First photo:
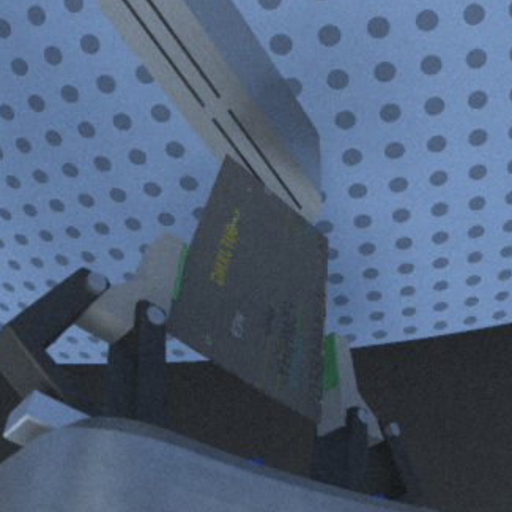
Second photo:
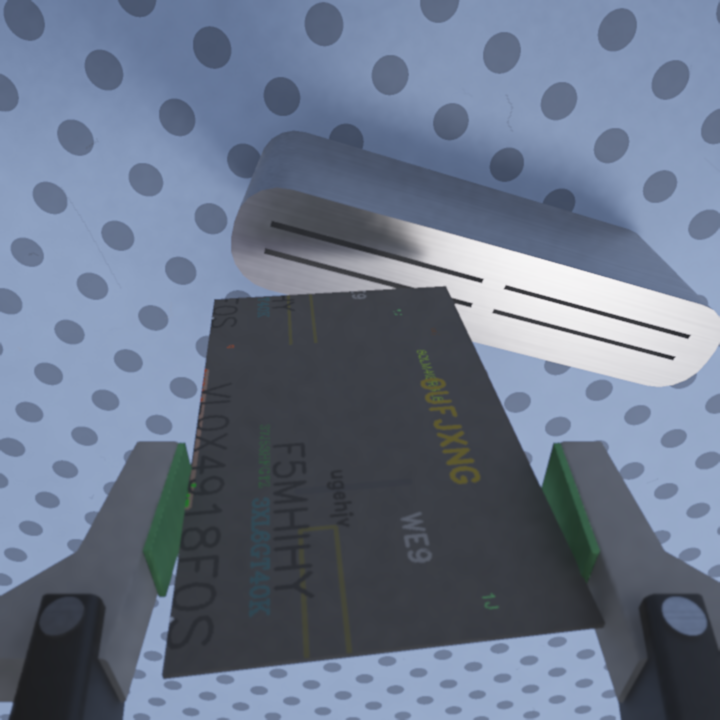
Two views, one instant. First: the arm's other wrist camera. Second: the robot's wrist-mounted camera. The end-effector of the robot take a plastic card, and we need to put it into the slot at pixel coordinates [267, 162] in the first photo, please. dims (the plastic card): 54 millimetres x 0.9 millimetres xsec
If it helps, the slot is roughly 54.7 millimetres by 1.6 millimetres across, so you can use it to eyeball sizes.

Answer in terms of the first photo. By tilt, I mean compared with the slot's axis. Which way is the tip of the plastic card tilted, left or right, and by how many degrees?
Right, 4 degrees
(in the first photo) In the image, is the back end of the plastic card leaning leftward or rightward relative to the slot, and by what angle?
Leftward, 4°
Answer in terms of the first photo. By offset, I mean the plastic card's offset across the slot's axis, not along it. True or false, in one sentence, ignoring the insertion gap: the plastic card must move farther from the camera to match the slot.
False, it must not move farther from the camera.
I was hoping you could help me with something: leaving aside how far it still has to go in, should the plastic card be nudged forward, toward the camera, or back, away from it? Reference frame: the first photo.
forward
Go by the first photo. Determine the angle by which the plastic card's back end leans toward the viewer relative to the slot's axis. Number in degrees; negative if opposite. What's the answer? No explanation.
+5
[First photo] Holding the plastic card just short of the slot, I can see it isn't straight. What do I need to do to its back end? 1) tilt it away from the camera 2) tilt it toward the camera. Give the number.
1
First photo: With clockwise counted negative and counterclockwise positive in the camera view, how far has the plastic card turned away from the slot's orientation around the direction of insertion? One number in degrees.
+17°
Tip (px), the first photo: (279, 198)
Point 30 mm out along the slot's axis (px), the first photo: (261, 211)
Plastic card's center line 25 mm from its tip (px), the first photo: (271, 237)
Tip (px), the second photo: (332, 293)
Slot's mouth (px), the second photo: (371, 279)
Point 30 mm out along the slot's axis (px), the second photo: (375, 343)
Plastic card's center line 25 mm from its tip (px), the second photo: (342, 356)
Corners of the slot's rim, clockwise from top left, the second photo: (268, 248), (470, 302), (468, 307), (266, 254)
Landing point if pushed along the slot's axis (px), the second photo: (333, 270)
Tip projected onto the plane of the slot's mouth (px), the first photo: (280, 179)
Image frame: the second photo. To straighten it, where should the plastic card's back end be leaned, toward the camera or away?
It should be leaned toward the camera.
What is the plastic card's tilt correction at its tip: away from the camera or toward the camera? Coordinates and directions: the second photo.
The tip needs 2° away from the camera.
